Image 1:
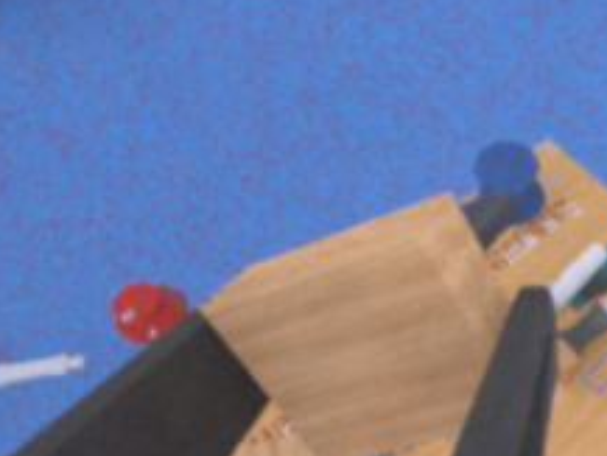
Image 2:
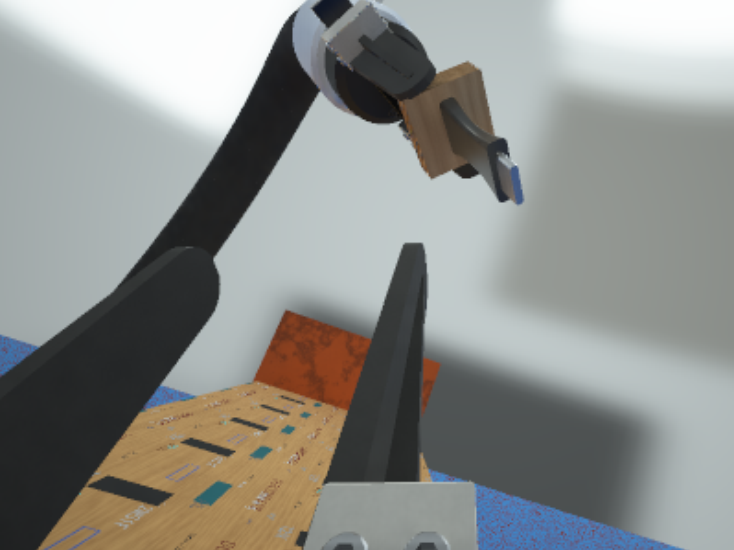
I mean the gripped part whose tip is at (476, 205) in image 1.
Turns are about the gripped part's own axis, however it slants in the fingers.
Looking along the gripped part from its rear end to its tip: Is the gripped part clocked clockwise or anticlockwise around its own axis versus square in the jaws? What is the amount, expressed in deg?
anticlockwise, 19 degrees
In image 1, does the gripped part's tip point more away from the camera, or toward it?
away
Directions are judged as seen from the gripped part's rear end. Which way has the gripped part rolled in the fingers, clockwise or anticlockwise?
anticlockwise
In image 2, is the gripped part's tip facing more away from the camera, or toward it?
toward
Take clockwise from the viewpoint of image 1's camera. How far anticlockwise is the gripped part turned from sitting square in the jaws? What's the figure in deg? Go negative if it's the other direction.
+19
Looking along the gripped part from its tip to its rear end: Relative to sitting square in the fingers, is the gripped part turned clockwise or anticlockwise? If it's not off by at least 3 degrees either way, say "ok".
clockwise
